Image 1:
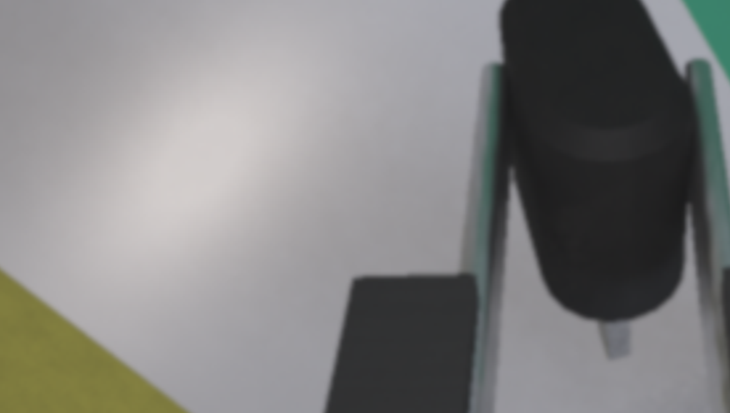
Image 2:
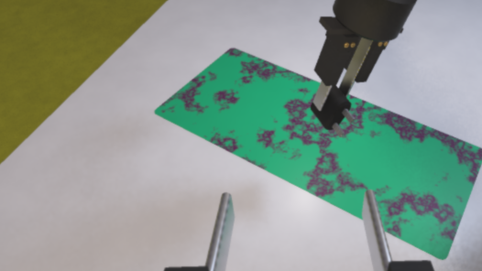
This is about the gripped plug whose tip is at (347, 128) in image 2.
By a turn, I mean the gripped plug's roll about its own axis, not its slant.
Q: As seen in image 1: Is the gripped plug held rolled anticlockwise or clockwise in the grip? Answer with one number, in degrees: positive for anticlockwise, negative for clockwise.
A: 15

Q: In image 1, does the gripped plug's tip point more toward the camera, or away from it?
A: Away

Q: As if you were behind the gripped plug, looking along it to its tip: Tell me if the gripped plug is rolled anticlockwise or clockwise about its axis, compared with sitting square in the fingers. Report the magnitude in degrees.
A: 15 deg anticlockwise

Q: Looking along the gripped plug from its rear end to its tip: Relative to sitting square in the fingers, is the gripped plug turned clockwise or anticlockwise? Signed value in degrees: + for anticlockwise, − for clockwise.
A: 15
